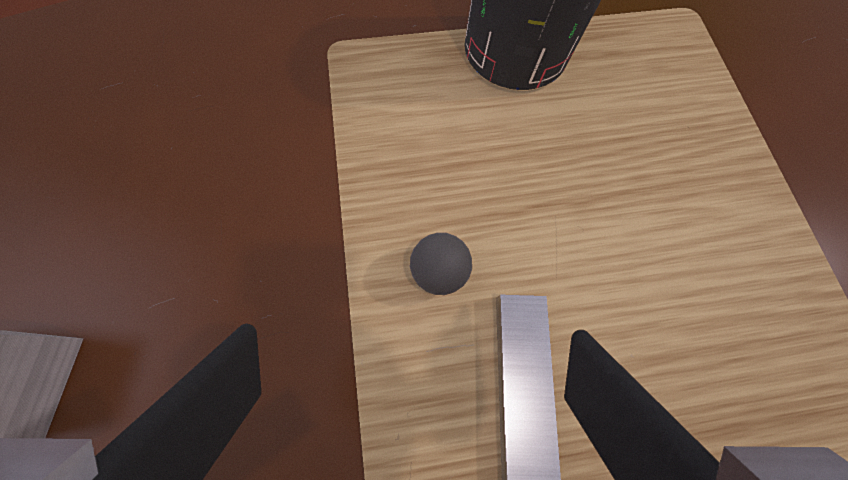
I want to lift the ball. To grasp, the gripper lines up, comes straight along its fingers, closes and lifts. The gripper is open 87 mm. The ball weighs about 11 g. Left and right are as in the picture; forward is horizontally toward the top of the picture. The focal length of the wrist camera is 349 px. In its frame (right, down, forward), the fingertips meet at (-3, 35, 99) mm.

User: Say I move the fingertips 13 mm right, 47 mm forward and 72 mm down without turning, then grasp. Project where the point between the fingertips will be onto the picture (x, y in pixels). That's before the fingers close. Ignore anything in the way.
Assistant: (440, 264)

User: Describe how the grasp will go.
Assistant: It's held firmly, and lifts cleanly.

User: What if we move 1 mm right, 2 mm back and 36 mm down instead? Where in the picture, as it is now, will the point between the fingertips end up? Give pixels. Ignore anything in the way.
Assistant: (418, 365)
